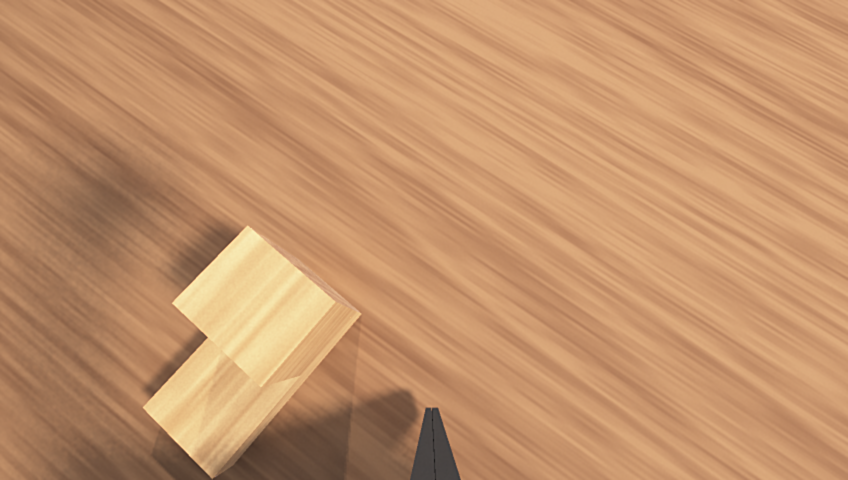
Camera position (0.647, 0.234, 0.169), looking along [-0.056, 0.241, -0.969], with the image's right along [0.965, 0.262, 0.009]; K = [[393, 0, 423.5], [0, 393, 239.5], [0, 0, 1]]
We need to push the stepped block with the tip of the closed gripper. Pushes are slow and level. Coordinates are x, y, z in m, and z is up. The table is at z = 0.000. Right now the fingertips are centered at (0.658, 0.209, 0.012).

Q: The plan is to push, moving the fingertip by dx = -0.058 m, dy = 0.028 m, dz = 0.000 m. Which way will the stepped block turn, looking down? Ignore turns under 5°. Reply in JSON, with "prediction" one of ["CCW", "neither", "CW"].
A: {"prediction": "CCW"}

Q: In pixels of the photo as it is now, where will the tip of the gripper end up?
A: (307, 301)
